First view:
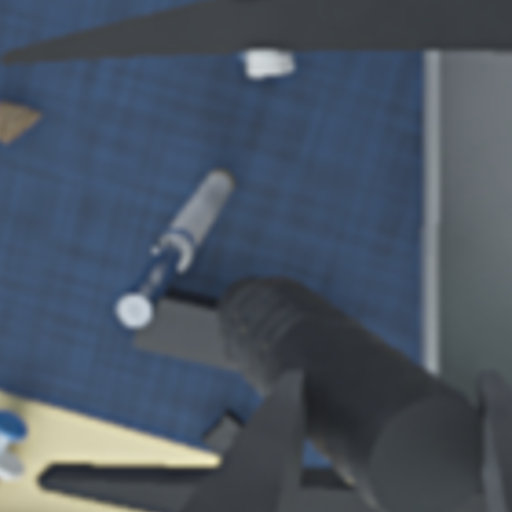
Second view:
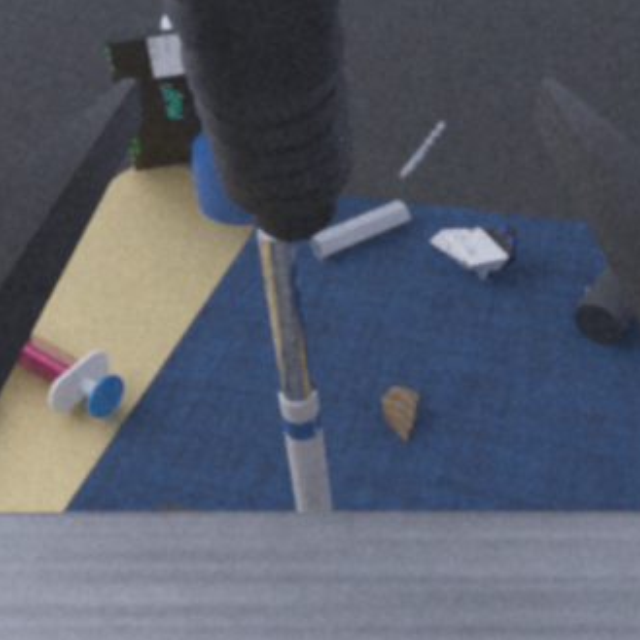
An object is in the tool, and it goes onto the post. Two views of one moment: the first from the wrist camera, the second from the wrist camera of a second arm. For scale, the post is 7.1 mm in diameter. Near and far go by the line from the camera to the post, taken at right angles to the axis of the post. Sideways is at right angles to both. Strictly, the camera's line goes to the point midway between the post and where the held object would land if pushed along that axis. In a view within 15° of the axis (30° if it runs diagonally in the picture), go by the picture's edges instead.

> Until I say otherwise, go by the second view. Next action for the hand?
Swing the object's rear end 2 deg right and 25 deg to the far side, pivoting on its leading end. Move the object 4.1 mm left and 30.1 mm to the far side. Then push it straight on.
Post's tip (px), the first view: (134, 311)
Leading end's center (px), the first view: (250, 309)
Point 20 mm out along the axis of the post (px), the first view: (114, 341)
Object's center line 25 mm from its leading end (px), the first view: (294, 347)
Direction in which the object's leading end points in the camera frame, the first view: [-0.42, -0.34, 0.84]
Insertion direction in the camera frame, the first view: [0.00, -0.39, 0.92]
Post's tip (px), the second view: (274, 230)
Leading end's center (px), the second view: (294, 204)
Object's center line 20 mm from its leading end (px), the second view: (279, 131)
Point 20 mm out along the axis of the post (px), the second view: (262, 146)
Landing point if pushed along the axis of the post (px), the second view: (309, 326)
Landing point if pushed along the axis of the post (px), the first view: (263, 273)
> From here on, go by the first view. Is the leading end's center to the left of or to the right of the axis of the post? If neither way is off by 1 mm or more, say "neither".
Right
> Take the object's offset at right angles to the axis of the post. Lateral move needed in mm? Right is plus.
-21.2 mm
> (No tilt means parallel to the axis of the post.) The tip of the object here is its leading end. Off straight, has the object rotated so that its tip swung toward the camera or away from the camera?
Away from the camera
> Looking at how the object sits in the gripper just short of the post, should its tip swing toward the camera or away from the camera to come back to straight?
Its tip should swing 14° toward the camera.
